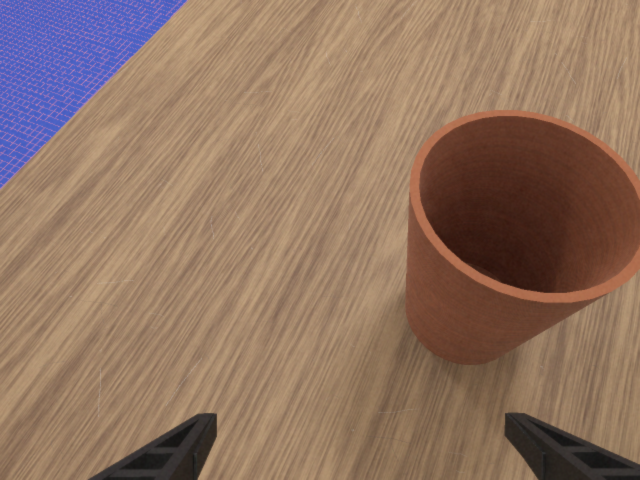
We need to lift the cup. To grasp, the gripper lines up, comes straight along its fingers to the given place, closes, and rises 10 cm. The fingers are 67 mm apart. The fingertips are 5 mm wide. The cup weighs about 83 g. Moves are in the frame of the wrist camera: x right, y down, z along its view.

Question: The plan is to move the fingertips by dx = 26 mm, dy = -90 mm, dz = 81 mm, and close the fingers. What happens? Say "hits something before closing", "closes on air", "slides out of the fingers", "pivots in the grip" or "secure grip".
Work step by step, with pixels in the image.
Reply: Open fingertips: [324, 119] and [495, 119]
Their height above the table: 109 mm
Way in: clear.
Between the pads: nothing. They close 6 mm short of it.
Answer: closes on air

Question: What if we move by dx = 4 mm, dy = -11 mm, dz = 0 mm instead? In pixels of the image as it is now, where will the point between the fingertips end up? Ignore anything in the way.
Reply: [378, 378]

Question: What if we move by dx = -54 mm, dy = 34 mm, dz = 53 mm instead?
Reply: [189, 468]

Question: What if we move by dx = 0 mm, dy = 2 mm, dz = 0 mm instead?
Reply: [361, 434]

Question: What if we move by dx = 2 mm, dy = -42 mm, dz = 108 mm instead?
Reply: [346, 242]

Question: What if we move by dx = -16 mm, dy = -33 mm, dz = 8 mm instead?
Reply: [293, 281]

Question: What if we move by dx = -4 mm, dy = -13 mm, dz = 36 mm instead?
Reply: [338, 339]

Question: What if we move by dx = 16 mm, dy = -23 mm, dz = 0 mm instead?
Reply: [430, 326]

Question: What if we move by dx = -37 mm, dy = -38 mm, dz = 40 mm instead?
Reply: [231, 255]
